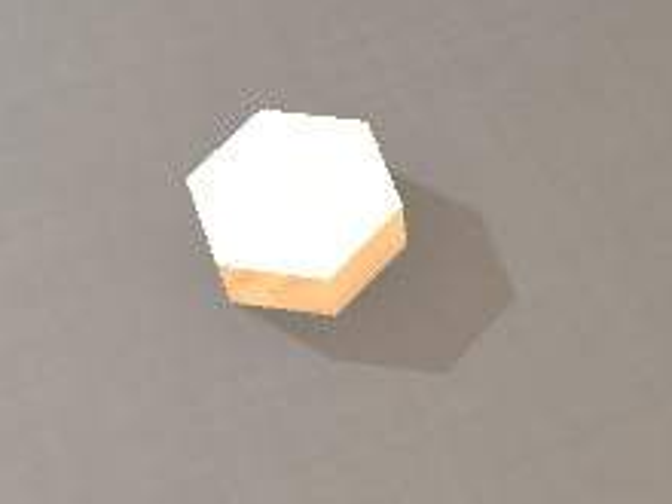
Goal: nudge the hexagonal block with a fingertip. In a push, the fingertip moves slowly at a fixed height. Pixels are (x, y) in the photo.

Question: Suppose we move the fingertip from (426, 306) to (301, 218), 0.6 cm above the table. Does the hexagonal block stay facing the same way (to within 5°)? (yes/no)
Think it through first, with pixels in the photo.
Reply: In the photo, it goes mostly left.
The center of mass is at (298, 212).
The push's line passes through the center of mass.
Pushing left, through the center of mass, slides it with almost no turn.
Answer: yes
